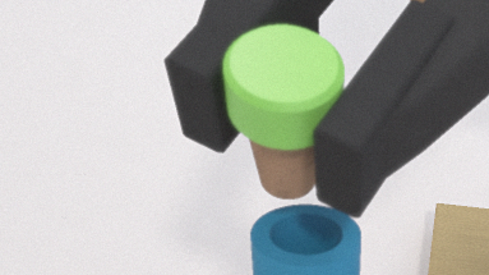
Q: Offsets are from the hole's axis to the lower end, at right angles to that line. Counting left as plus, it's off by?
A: 3.1 mm

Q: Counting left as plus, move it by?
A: -3.1 mm

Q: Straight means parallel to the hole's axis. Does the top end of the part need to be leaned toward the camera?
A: No

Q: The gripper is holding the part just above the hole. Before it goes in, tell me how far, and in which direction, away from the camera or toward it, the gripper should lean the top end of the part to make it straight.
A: 20.1 degrees, away from the camera

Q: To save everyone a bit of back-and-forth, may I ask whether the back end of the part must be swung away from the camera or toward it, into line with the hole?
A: Away

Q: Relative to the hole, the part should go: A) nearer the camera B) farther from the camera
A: A

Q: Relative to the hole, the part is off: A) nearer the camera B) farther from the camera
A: B
